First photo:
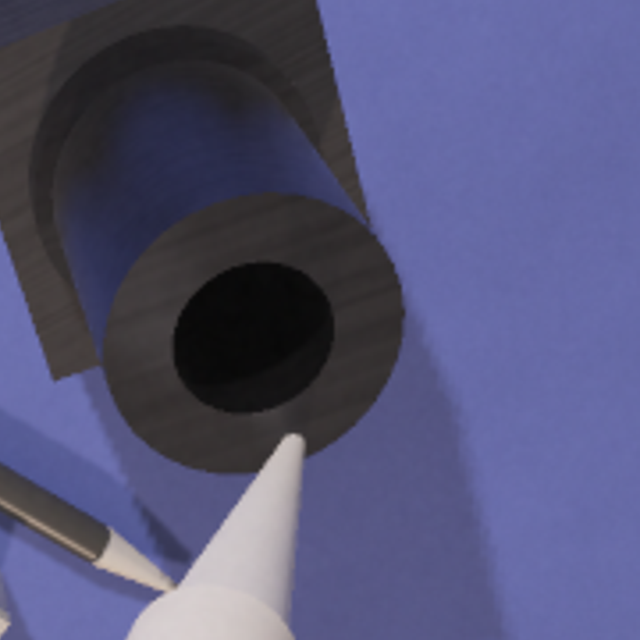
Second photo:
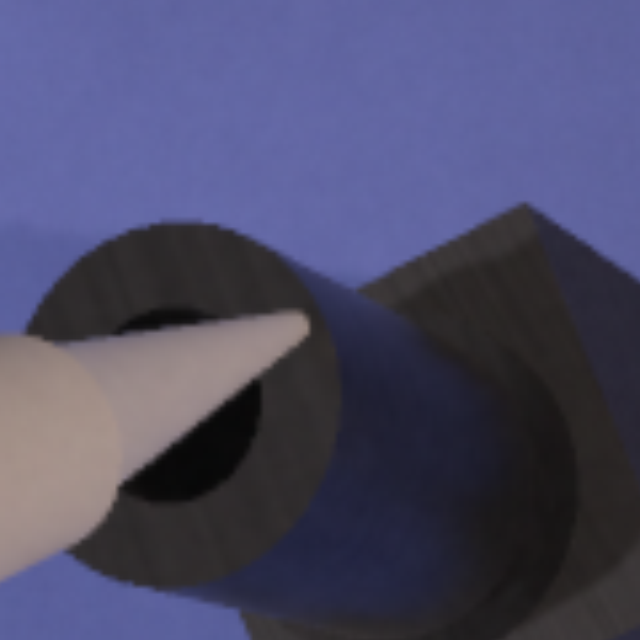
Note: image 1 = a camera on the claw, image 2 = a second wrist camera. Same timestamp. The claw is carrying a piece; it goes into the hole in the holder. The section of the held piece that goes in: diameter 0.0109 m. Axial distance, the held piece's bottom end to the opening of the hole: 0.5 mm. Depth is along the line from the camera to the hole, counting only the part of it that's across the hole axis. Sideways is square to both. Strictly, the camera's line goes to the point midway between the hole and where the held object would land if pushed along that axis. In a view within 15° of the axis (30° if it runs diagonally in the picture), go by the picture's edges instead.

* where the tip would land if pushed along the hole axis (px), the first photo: (292, 442)
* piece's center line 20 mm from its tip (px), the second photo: (179, 375)
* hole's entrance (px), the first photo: (253, 339)
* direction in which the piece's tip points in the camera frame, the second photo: [0.29, -0.34, 0.90]

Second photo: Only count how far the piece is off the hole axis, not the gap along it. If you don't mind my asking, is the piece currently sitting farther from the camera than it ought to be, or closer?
closer

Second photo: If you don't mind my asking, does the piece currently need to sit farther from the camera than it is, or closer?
farther
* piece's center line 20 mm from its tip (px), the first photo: (259, 536)
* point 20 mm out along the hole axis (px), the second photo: (38, 356)
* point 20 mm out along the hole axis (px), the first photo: (299, 433)
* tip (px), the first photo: (293, 445)
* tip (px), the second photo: (294, 325)
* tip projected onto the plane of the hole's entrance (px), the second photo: (297, 327)

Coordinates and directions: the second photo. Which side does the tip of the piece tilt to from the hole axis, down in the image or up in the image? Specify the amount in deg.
19 deg up
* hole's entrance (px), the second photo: (170, 405)

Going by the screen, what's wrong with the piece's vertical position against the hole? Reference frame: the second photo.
It's high

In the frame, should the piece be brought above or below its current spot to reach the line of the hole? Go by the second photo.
Below

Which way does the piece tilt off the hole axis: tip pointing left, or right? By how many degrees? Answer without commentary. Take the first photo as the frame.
17 deg right

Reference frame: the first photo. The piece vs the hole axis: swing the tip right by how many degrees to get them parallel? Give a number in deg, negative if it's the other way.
-17
